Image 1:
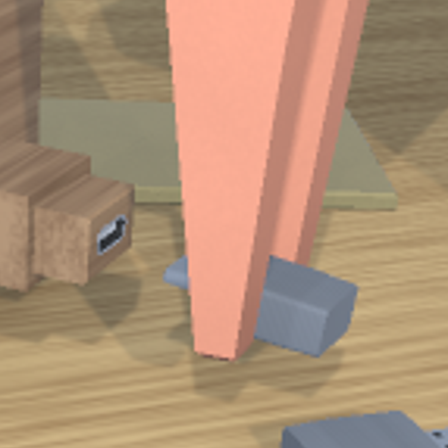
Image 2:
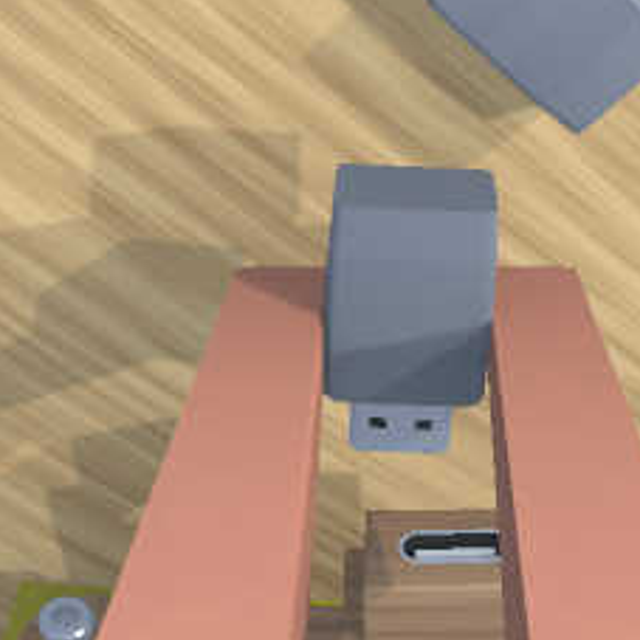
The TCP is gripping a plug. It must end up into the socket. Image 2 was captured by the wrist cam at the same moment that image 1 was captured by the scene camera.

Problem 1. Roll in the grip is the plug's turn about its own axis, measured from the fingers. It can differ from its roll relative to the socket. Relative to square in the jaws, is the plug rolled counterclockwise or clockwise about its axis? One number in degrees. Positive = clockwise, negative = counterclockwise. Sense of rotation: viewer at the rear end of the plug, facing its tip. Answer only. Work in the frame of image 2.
0
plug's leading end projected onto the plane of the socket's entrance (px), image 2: (399, 508)
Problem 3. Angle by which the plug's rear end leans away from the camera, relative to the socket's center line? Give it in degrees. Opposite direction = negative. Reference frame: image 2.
5
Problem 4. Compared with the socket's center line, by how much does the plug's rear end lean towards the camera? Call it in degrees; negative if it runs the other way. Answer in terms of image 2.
-5
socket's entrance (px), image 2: (455, 546)
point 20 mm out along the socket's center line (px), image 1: (247, 264)
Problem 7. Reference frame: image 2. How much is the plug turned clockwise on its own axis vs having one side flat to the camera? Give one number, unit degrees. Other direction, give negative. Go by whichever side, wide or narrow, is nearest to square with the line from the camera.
-2
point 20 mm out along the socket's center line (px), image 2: (462, 373)
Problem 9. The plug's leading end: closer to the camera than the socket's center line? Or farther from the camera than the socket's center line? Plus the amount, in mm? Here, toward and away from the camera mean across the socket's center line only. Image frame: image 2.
farther, 4.4 mm
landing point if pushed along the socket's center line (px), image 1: (123, 255)
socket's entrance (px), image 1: (111, 234)
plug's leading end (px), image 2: (398, 444)
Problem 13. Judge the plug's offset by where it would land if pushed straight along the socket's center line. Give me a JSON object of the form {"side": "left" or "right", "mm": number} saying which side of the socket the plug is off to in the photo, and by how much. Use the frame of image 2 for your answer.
{"side": "left", "mm": 4.8}
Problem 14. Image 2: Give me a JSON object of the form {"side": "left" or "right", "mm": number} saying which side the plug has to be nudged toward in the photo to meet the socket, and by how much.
{"side": "right", "mm": 4.8}
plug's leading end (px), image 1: (176, 267)
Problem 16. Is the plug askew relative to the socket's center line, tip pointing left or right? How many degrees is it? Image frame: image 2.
left, 3°
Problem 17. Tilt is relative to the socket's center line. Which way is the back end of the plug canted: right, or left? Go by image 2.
It's canted right.
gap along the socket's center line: 8.1 mm
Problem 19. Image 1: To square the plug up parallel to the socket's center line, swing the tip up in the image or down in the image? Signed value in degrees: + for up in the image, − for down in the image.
-5
